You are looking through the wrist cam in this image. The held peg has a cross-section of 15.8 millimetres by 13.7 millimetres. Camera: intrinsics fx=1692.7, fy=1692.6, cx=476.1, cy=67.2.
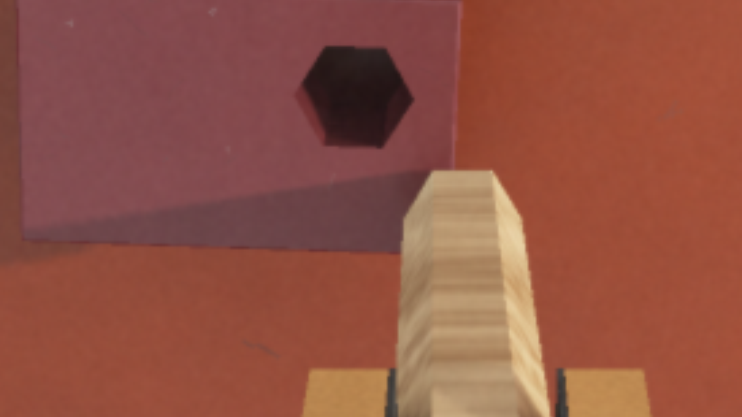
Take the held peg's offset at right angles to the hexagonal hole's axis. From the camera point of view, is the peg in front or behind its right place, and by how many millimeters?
Behind, 16 mm
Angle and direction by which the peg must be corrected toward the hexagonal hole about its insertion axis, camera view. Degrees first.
3° clockwise
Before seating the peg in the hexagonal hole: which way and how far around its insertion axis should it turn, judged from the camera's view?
clockwise 3°
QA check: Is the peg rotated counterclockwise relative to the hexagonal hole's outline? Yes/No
Yes
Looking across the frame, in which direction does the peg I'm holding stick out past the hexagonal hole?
To the right.
